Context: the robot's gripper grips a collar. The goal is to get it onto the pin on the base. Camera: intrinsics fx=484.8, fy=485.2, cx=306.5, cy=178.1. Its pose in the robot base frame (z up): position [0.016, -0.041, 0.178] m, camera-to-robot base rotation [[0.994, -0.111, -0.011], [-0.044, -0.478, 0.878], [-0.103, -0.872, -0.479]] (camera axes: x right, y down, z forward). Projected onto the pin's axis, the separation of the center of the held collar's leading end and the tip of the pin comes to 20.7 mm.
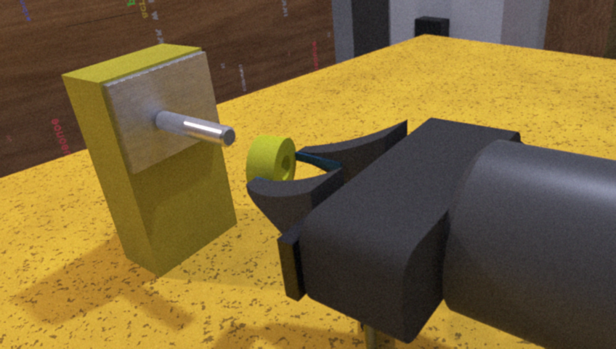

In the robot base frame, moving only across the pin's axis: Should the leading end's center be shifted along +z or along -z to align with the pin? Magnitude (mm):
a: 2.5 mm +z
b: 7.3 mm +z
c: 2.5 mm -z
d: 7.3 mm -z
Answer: b
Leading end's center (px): (258,163)

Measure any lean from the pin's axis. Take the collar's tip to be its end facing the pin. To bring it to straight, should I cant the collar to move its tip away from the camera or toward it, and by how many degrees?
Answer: Tip away from the camera, 17°

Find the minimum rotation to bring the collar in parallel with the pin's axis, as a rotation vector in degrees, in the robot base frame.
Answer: [-2, -2, -18]
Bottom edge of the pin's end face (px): (227,145)

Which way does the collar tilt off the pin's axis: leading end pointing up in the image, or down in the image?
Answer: Down

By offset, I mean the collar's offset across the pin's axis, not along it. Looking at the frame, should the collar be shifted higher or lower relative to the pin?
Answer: Higher
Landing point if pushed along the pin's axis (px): (226,154)
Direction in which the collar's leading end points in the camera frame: [-0.94, -0.13, 0.32]
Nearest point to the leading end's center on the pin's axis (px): (261,145)
